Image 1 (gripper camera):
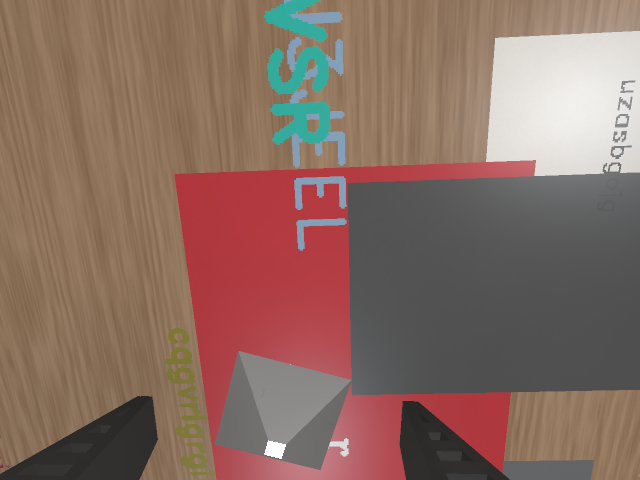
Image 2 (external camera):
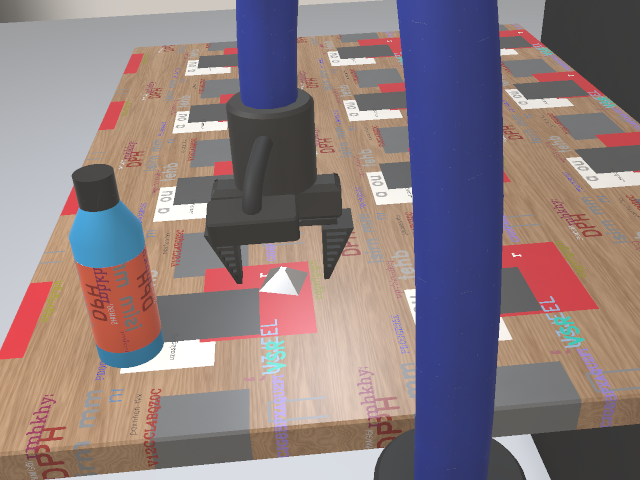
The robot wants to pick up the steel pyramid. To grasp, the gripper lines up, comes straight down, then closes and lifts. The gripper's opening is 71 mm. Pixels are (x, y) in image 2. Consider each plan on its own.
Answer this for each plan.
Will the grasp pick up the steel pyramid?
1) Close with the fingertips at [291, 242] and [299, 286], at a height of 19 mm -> No
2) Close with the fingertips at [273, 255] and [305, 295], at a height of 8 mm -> No
